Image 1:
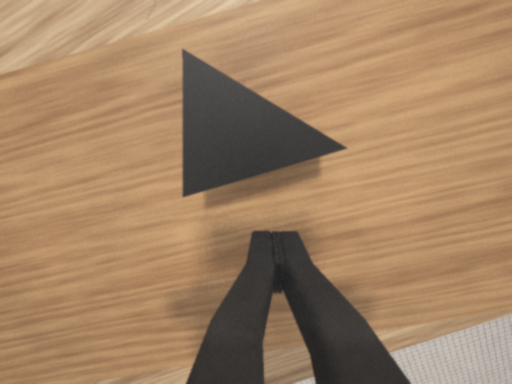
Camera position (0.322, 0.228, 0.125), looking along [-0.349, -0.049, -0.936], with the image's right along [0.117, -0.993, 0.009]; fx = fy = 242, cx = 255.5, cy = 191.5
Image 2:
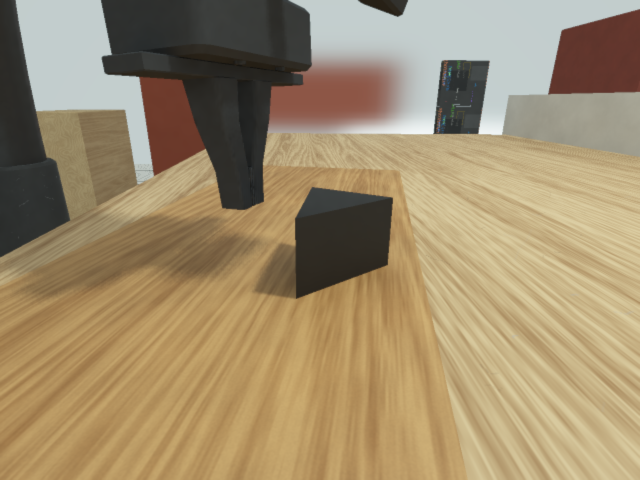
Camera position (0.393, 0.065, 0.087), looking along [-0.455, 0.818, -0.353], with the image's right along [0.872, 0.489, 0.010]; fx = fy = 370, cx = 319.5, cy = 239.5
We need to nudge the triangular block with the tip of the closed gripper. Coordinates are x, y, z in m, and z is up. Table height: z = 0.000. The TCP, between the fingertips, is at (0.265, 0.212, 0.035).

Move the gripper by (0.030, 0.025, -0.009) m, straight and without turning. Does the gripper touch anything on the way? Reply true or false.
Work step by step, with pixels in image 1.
Path of the gripper's tip: (274, 245) to (224, 167)
Height above the table: 0.035 m to 0.026 m
After 0.026 m, a finger hits the triangular block at (220, 178).
Answer: true
